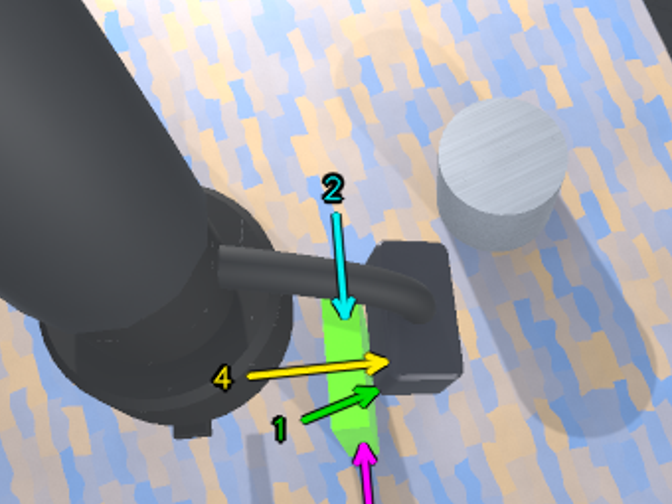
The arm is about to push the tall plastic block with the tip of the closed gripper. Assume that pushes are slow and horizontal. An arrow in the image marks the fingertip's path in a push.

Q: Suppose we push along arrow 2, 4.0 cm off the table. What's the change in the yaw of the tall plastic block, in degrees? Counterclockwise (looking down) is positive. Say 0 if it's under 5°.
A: 0
